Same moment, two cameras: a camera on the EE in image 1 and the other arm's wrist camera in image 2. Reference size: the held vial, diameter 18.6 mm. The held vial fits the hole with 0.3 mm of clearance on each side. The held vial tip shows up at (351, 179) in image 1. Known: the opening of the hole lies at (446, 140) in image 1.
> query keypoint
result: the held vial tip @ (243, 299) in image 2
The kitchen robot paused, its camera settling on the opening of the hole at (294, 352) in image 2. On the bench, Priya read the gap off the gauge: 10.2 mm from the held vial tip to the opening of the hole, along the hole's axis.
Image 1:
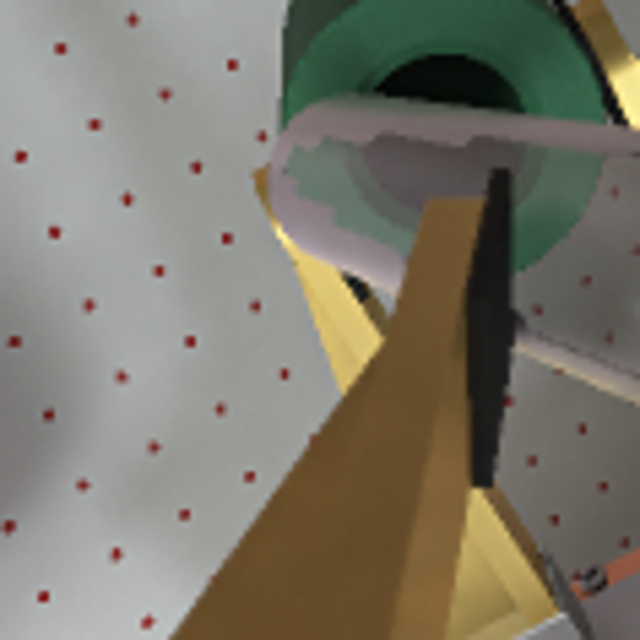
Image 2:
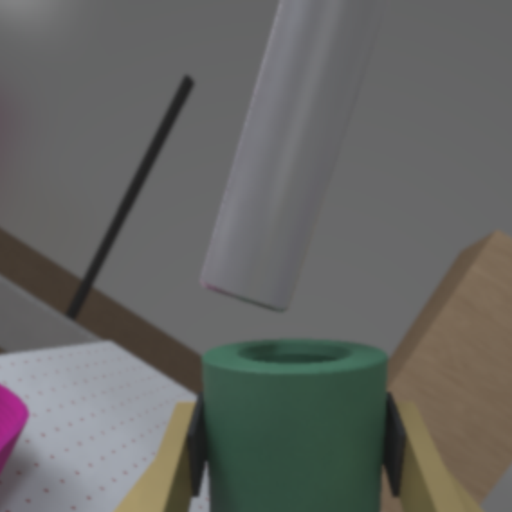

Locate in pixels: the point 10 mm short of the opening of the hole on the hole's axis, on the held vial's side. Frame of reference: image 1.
(453, 165)

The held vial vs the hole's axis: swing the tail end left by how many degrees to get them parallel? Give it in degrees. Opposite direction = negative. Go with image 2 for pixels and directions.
19

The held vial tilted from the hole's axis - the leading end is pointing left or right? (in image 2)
left

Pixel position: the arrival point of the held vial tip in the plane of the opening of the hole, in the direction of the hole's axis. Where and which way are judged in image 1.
(348, 153)

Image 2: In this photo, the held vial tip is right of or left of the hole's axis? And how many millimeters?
10.2 mm left

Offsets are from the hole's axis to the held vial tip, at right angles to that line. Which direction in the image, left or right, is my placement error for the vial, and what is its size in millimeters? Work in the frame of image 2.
Left, 10.2 mm

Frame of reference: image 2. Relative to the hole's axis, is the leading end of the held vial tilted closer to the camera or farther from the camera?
closer

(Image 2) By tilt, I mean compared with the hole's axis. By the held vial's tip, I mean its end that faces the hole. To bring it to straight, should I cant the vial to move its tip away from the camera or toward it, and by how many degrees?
Tip away from the camera, 3°

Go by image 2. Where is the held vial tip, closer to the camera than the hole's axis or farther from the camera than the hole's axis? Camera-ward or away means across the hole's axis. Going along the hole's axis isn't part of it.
farther

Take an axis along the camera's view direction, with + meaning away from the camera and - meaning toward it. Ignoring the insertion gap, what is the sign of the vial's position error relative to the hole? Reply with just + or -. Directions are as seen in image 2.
+

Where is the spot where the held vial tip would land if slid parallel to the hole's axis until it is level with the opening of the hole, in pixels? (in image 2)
(244, 349)

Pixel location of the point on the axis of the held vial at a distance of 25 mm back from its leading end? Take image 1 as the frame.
(425, 200)

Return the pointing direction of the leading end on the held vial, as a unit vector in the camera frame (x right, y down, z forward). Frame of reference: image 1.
[-0.44, -0.13, 0.89]

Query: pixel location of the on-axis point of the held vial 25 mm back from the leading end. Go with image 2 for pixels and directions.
(282, 173)

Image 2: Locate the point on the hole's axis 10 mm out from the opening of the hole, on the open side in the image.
(294, 301)
